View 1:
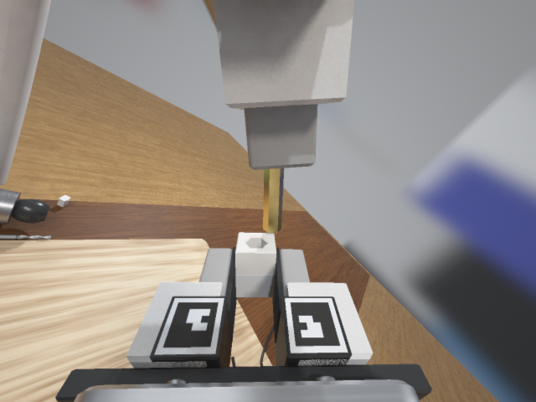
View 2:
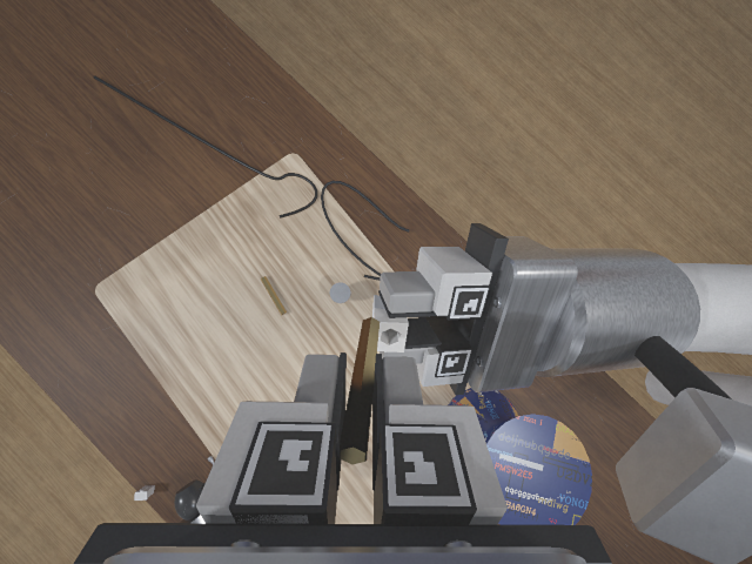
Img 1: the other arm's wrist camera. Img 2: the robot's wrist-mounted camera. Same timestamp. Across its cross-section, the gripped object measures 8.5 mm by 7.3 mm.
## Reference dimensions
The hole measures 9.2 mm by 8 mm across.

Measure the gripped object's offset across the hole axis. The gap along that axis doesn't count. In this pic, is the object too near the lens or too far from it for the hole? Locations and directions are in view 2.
Too near
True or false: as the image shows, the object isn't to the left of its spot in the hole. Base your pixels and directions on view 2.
False
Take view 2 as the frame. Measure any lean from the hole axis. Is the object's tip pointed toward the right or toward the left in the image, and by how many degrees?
Toward the right, 5.0°
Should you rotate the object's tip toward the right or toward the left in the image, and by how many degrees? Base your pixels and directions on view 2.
Toward the left, 5.0°
